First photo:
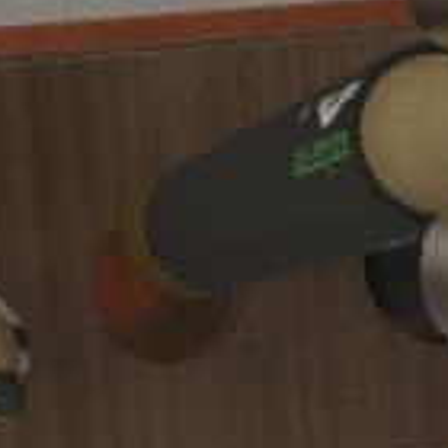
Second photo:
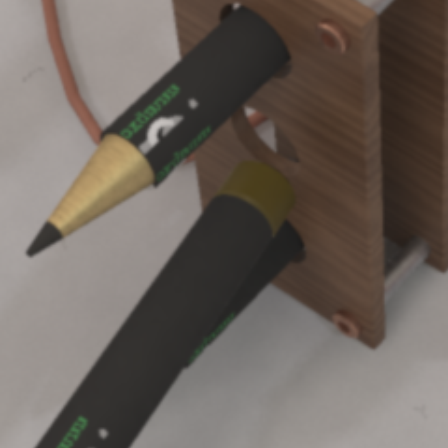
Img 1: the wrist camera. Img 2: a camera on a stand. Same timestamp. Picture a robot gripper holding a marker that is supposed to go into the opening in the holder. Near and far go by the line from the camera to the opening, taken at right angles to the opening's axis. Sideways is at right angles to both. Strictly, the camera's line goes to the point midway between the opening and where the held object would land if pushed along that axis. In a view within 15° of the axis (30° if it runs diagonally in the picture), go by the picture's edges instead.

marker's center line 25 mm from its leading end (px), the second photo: x=195, y=285
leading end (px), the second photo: x=267, y=182
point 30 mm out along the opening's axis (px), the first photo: x=271, y=330
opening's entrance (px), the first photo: x=168, y=286
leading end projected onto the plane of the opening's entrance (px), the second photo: x=291, y=158
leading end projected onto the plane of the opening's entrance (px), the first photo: x=166, y=227
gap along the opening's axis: 6.5 mm
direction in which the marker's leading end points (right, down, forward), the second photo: [0.43, -0.69, 0.58]
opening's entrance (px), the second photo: x=265, y=142
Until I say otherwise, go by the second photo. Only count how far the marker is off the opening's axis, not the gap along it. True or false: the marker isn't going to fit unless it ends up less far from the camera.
False
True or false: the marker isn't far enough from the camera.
True
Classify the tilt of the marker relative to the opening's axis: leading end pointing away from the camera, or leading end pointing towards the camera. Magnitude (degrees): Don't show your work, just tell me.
8 degrees away
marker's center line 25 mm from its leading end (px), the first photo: x=254, y=207
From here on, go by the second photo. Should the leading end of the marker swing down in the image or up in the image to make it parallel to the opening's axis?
down
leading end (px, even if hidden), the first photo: x=185, y=234
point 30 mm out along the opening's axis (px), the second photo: x=151, y=253
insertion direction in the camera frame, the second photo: [0.60, -0.64, 0.49]
